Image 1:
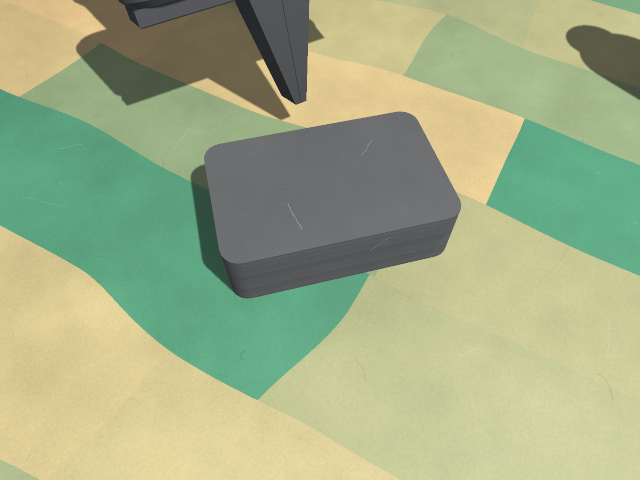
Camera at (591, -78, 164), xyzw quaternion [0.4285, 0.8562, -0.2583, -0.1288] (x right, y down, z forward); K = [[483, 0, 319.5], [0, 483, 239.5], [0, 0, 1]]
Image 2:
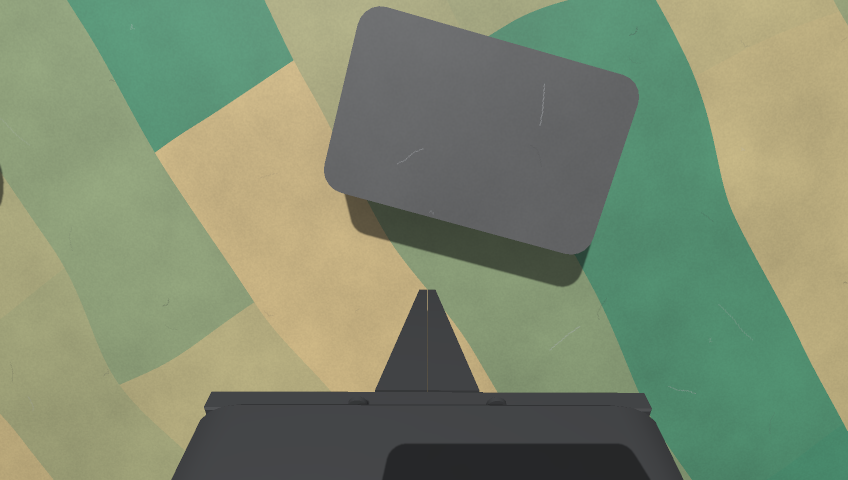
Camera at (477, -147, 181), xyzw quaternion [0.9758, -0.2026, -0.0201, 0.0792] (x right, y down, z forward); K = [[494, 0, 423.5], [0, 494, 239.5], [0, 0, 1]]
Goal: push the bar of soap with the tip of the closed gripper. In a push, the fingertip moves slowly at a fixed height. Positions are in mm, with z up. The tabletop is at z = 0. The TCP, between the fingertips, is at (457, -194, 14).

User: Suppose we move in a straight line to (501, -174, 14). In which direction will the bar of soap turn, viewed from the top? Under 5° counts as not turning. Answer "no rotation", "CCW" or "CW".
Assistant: CCW

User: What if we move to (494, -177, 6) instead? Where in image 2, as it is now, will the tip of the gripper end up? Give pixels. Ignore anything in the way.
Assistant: (505, 218)

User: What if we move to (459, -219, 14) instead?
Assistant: (460, 366)

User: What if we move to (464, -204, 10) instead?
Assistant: (458, 319)

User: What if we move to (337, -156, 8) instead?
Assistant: (88, 335)

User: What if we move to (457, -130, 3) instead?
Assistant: (355, 137)
